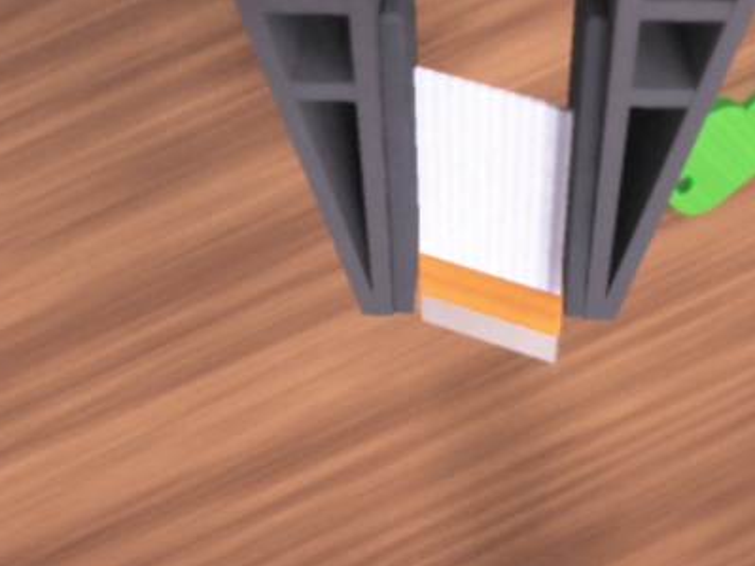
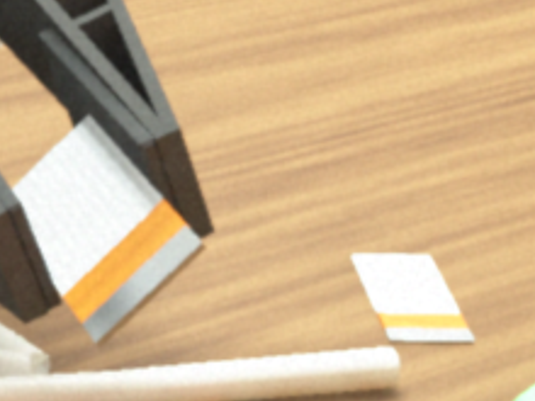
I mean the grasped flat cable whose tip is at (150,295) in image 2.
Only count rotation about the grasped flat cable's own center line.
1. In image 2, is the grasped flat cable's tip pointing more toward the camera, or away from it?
Toward

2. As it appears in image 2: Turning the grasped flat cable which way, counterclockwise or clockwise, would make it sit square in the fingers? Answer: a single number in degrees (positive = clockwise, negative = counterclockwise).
22
